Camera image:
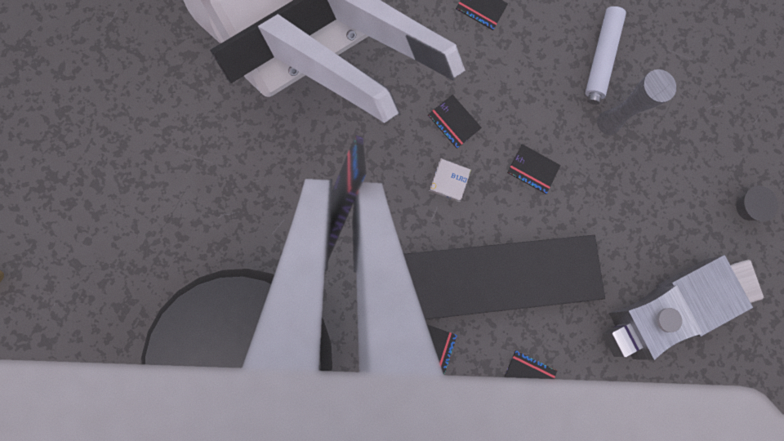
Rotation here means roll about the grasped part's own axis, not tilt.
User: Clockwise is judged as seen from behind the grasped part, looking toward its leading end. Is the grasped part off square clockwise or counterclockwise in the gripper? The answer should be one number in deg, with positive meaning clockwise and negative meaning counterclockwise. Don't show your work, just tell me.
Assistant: 18.9
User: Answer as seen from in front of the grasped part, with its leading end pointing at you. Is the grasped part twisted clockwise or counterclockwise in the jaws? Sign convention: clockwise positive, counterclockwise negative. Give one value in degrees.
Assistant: -18.9
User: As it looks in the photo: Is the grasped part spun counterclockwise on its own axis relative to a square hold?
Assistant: no
